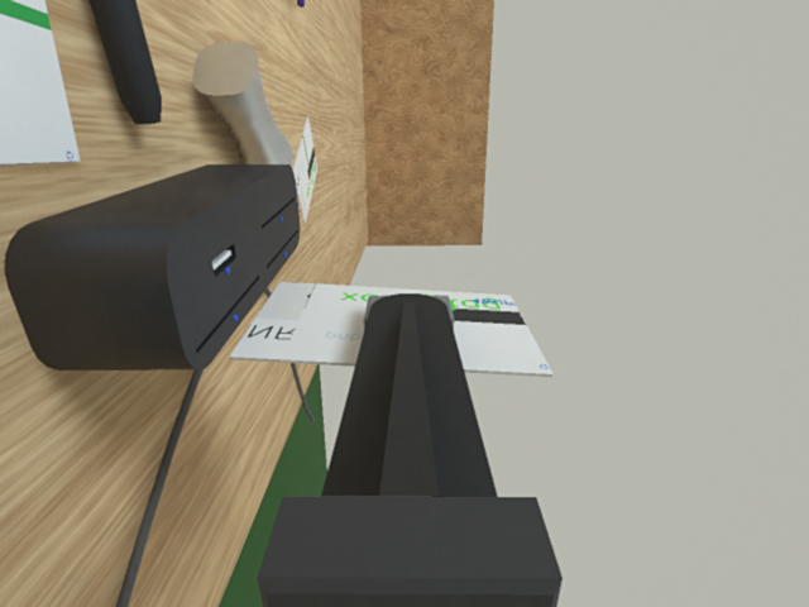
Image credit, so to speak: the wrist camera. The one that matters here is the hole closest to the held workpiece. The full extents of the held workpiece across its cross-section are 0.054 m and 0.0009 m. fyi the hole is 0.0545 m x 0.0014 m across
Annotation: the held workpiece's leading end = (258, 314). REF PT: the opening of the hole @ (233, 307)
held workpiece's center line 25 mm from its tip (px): (337, 318)
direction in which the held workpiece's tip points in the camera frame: [-1.00, -0.06, -0.03]
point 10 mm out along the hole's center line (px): (265, 307)
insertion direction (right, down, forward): [-1.00, 0.00, 0.01]
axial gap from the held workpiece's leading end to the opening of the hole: 7.0 mm
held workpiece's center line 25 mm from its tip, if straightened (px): (337, 313)
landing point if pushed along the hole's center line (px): (236, 314)

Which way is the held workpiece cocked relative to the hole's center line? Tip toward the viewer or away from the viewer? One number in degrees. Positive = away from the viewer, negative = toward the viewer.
-2

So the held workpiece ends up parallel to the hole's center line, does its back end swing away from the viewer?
no

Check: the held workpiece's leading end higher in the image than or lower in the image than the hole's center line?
lower

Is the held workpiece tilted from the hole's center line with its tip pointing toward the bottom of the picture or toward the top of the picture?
up

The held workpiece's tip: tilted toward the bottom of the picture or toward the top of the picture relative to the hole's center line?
up

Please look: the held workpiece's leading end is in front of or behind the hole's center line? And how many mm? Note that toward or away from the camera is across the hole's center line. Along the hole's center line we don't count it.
behind, 2.7 mm

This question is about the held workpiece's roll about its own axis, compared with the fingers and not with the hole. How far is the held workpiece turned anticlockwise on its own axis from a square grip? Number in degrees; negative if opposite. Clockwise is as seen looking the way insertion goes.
0
